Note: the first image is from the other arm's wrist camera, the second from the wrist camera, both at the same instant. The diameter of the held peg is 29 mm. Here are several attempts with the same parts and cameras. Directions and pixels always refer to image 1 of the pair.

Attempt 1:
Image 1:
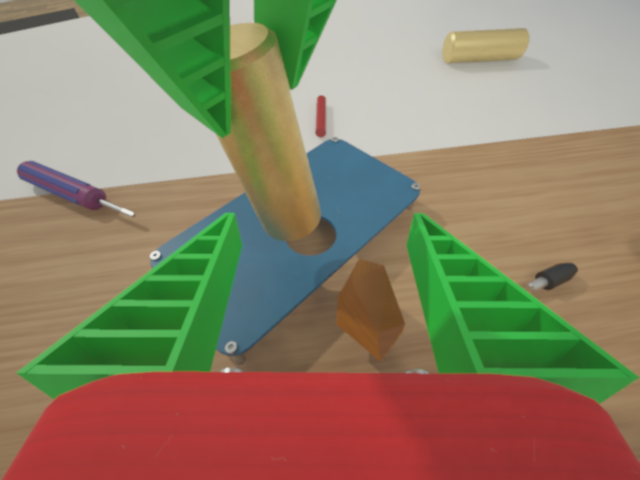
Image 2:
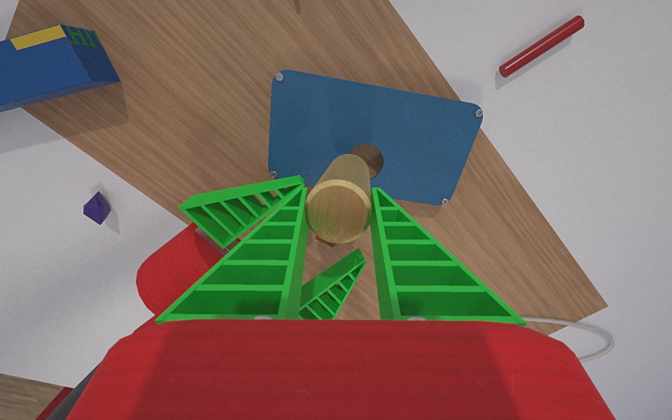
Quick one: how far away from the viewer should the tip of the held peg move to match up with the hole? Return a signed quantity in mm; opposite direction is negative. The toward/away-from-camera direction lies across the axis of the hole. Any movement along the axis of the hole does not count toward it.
10.4
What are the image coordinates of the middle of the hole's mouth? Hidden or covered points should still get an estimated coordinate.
[310, 234]
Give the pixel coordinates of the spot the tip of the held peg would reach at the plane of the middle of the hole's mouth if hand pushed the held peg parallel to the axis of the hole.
[296, 250]

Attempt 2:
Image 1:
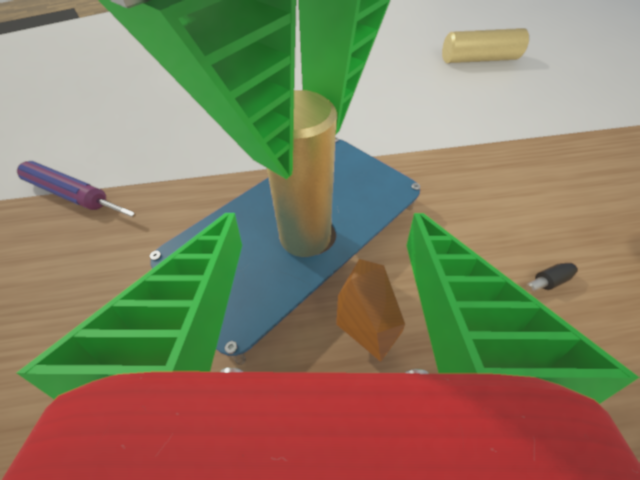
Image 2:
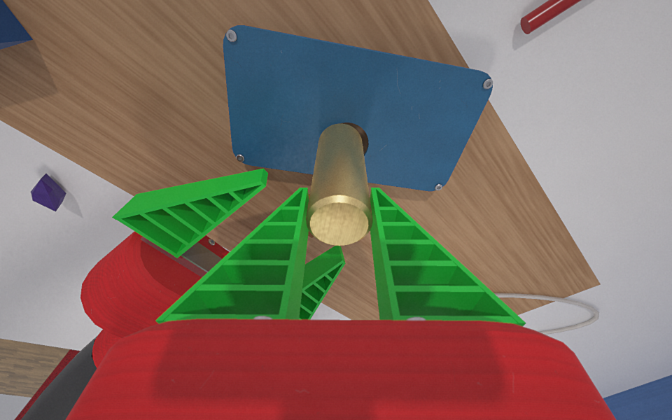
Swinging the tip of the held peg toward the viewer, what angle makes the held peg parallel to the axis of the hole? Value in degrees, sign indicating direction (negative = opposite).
1
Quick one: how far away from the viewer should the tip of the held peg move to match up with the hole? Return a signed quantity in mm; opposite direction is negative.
2.5
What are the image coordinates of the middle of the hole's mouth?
[310, 234]
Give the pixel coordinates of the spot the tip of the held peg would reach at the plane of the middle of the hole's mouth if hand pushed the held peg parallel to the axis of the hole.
[305, 238]

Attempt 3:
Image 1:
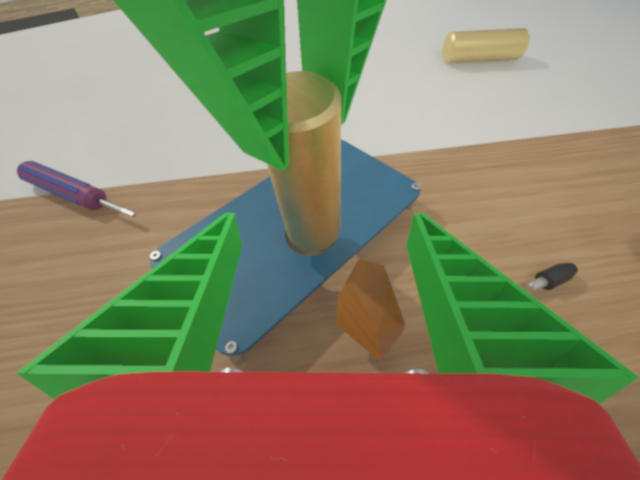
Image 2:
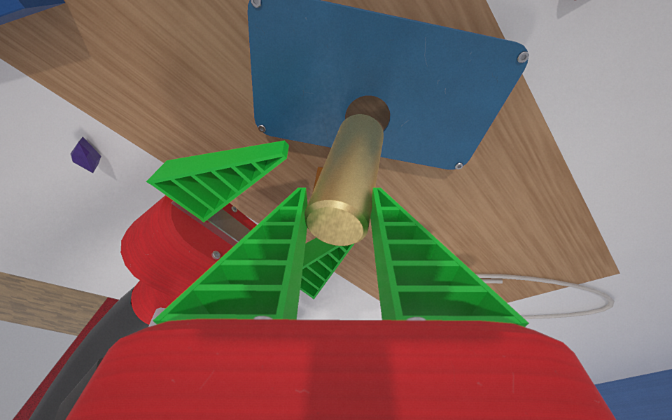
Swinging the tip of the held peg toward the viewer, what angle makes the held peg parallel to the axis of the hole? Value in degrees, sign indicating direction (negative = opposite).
7
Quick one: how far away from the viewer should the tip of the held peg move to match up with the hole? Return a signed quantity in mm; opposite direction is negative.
6.1
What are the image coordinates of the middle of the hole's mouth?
[310, 234]
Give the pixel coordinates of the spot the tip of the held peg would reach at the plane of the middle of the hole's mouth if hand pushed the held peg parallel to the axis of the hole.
[314, 242]

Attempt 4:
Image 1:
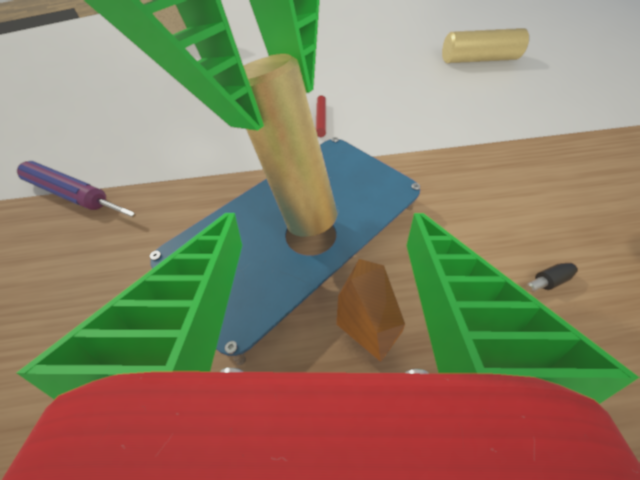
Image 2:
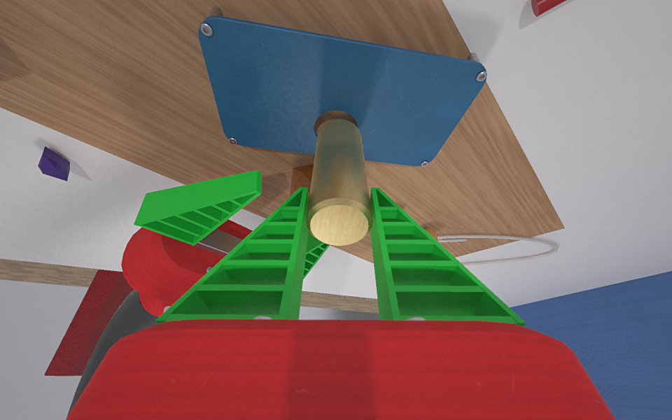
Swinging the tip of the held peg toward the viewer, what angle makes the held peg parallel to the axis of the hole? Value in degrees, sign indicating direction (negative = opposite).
-10
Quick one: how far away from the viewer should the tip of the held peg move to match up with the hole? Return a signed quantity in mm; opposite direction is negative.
-1.9
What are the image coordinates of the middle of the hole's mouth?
[310, 234]
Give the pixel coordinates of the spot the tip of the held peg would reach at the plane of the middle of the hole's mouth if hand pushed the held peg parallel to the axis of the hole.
[313, 231]
